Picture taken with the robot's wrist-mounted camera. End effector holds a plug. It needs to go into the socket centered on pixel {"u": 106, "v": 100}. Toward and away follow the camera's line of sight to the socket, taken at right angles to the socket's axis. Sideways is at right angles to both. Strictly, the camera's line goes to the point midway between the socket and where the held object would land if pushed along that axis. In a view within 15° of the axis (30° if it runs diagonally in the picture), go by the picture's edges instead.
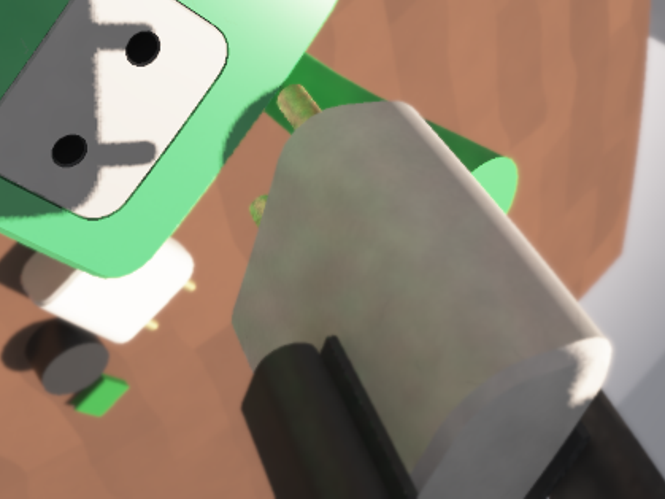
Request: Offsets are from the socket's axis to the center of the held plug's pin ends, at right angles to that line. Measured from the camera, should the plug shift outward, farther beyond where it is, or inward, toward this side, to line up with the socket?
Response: Inward
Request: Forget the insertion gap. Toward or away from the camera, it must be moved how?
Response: Toward the camera
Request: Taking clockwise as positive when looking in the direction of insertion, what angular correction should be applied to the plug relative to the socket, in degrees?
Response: 33°
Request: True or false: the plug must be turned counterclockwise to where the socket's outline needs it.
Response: False
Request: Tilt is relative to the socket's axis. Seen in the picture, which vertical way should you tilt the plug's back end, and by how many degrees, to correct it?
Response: Up, 10°
